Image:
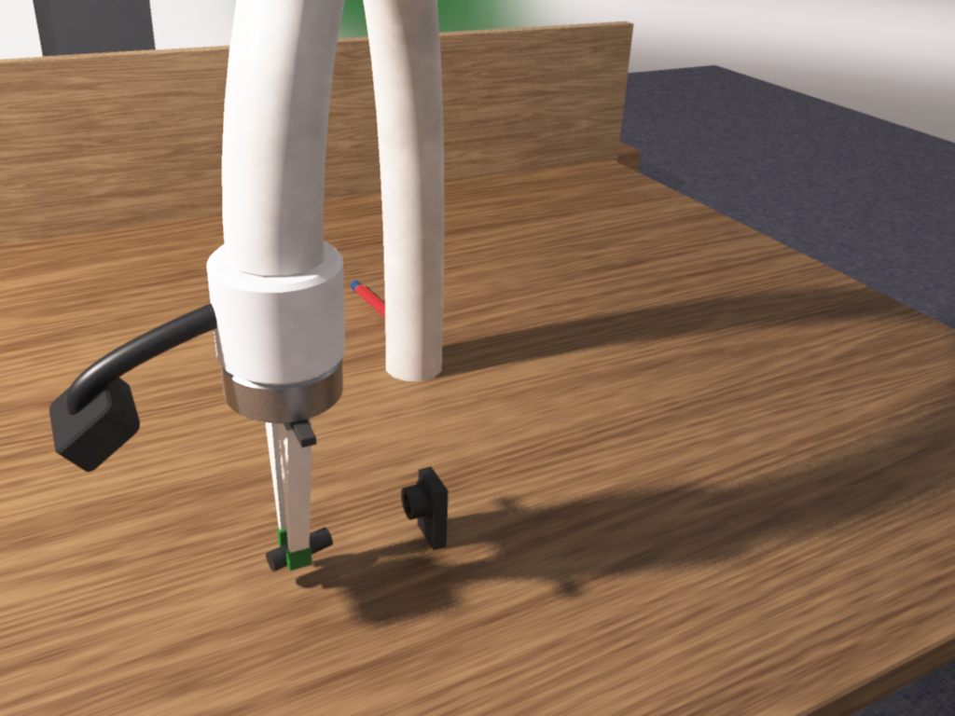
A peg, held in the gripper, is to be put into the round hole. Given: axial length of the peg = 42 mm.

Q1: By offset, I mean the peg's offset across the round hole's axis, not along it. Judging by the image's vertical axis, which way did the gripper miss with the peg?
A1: Down

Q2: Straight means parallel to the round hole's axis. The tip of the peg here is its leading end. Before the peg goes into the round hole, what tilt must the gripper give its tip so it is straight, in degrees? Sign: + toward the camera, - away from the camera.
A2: +6°

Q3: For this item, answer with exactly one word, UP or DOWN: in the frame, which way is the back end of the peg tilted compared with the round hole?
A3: DOWN

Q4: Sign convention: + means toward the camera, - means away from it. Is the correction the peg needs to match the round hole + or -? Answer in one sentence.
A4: The correction is +.

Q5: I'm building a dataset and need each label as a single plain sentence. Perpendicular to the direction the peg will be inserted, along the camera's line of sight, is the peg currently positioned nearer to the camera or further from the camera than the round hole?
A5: It is positioned further from the camera.

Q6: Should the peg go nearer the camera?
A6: Yes
